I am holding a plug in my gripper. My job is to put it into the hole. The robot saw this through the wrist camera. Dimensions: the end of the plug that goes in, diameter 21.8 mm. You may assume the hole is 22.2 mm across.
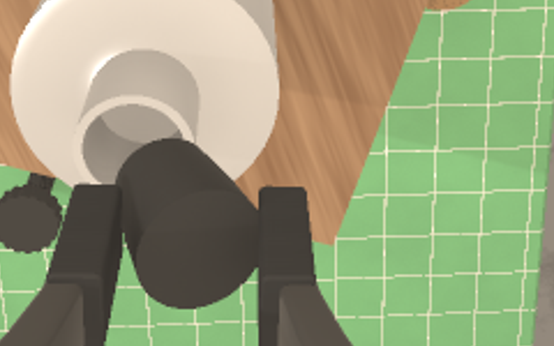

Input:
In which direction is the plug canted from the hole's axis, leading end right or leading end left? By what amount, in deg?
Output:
20° left
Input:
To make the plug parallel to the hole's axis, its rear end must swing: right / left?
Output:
left
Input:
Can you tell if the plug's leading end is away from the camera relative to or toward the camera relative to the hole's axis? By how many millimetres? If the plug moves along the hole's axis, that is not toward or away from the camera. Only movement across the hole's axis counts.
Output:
8.7 mm toward
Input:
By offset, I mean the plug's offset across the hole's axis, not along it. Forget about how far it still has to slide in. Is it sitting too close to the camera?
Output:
Yes
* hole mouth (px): (133, 150)
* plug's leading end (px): (163, 183)
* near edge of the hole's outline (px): (141, 104)
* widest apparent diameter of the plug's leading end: 102 px
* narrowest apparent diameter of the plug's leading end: 83 px
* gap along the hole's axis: 25.6 mm
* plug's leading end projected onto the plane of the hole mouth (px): (172, 120)
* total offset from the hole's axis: 11.2 mm
